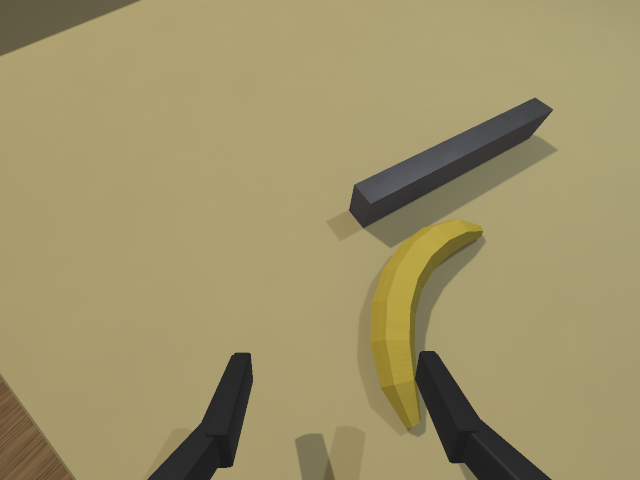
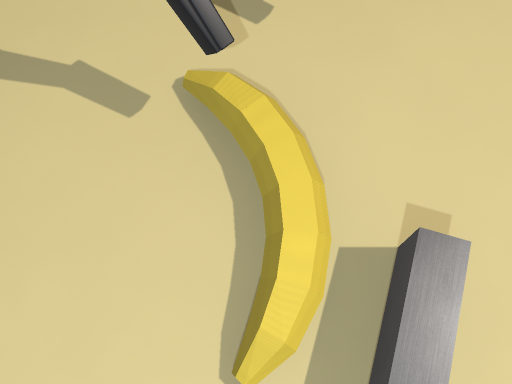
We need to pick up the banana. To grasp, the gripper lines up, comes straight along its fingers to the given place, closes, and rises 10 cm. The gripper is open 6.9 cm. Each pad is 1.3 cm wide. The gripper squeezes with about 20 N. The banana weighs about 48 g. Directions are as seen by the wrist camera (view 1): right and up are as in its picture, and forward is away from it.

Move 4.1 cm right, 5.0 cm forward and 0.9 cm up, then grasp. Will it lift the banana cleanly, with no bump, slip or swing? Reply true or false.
true

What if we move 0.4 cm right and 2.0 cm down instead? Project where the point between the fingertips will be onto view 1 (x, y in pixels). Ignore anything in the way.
(344, 413)

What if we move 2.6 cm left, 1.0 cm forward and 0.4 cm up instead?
(276, 348)

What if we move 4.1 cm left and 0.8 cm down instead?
(236, 385)

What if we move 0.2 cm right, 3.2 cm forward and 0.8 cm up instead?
(335, 323)
